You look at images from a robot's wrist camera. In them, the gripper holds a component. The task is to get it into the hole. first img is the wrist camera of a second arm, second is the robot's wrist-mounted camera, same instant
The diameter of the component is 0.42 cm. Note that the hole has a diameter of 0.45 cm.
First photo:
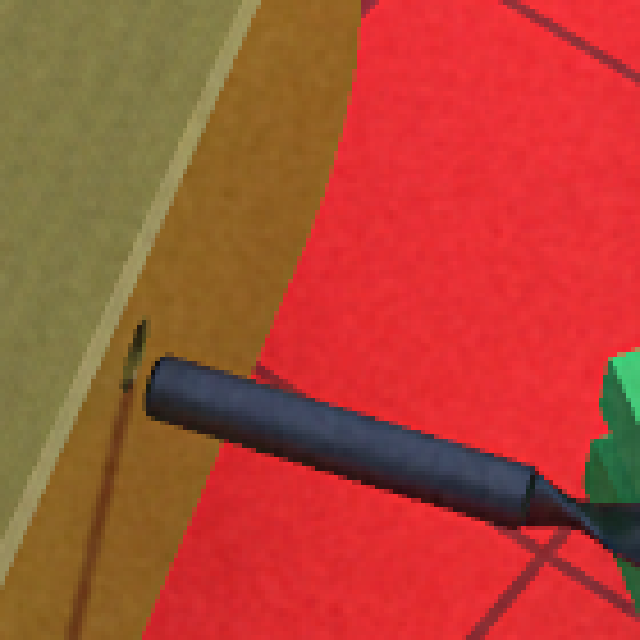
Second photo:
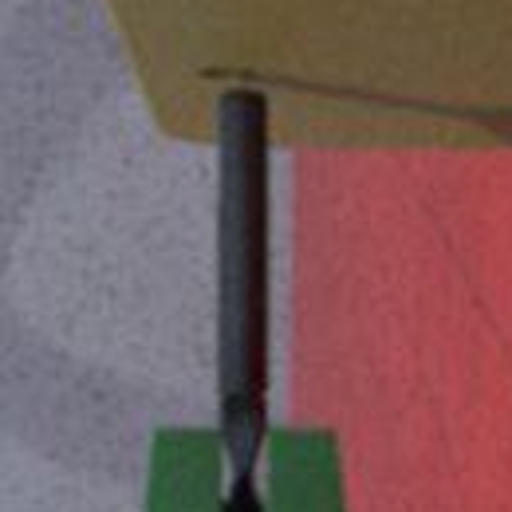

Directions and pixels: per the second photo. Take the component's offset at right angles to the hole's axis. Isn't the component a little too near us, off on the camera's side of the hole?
No

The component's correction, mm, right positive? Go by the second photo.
-1 mm

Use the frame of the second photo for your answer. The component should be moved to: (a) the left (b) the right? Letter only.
a

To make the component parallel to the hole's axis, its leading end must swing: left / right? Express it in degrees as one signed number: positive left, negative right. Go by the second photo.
0
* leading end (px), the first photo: [152, 384]
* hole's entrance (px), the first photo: [135, 355]
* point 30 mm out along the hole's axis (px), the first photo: [594, 494]
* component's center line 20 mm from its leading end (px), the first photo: [455, 477]
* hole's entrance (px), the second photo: [227, 74]
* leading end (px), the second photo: [243, 92]
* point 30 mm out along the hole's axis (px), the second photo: [225, 442]
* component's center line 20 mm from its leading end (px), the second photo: [243, 336]
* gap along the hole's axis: 1 mm
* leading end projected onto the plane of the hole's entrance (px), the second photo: [243, 76]
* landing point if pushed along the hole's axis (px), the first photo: [130, 377]

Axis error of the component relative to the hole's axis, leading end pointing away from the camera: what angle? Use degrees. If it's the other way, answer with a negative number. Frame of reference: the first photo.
0

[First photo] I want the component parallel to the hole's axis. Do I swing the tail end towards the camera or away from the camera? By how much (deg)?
0°

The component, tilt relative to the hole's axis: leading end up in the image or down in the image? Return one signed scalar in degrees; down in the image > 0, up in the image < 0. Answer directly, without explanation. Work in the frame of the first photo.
0

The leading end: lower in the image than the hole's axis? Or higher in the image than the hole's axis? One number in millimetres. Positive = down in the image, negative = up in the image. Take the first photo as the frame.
1

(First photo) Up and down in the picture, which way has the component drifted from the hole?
Down
